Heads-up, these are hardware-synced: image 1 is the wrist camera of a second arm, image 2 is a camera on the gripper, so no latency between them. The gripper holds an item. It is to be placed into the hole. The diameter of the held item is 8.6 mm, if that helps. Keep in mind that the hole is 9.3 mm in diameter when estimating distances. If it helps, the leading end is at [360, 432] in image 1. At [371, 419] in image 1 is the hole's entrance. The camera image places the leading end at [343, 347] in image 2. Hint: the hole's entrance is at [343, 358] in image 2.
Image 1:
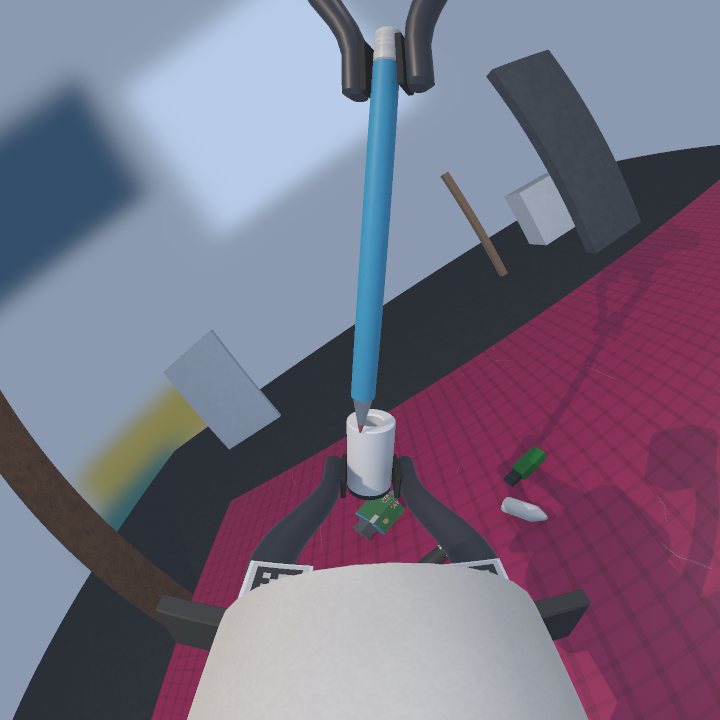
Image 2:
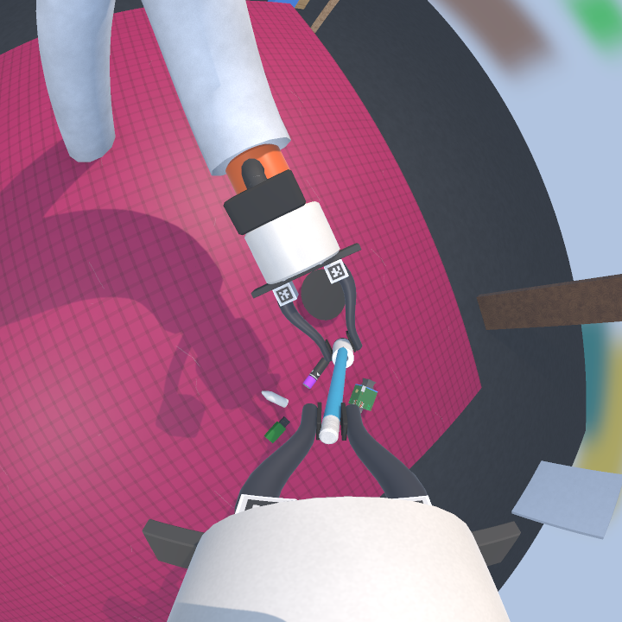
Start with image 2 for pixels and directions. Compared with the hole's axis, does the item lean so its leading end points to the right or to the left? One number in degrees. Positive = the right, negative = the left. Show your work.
Leading end at [343, 347]
50 mm back along its center line: [340, 366]
If it were straight, that would be at [344, 367]
The difference has a component of 3.8 px to the left
At about 1.37 px/mm, that's 3.8 / 1.37 = 2.8 mm
Its tail end leans asin(2.8 / 50) = 3° that way, so its leading end points to the right
Answer: 3
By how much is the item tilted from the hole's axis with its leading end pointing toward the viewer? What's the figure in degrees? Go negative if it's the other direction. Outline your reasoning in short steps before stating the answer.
Leading end at [343, 347]
50 mm back along its center line: [340, 366]
If it were straight, that would be at [344, 367]
The difference has a component of 1.1 px toward the viewer
At about 1.27 px/mm, that's 1.1 / 1.27 = 0.9 mm
Its tail end leans asin(0.9 / 50) = 1° that way, so its leading end points away from the viewer
Answer: -1
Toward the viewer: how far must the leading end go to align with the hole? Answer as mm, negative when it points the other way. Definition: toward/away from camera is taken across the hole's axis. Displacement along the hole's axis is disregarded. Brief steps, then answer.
Image 2: leading end at [343, 347], hole at [343, 358]
Image 1: leading end at [360, 432], hole at [371, 419]
Let g be the gap along the axis, d the offset away from image 2's camera, and s the offset to the right in image 2
s ≈ 0.7 mm
In image 2 it looks -10.3 mm out along the axis: 0.33 g + 0.94 d = -10.3
In image 1 it looks -4.9 mm out along the axis: 0.87 g + 0.47 d + 0.15 s = -4.9
Solving: g = 0.2 mm, d = -11.0 mm
Answer: -11.0
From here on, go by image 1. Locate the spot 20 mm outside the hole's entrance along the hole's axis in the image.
[372, 373]
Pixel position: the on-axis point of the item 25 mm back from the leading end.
[364, 371]
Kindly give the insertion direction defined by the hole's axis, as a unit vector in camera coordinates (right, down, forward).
[-0.02, 0.94, 0.35]
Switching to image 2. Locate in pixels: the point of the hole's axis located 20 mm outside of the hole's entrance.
[343, 366]
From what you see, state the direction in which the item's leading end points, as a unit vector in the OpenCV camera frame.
[0.14, -0.18, 0.97]
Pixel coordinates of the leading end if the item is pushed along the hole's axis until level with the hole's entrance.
[343, 347]
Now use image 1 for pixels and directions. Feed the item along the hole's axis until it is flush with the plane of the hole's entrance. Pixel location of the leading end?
[360, 432]
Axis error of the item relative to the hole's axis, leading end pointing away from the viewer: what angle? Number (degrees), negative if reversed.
2
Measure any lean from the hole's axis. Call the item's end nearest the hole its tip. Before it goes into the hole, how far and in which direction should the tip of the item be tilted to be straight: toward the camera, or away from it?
2° toward the camera
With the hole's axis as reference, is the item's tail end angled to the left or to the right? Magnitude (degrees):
3 degrees right
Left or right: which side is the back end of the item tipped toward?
Right
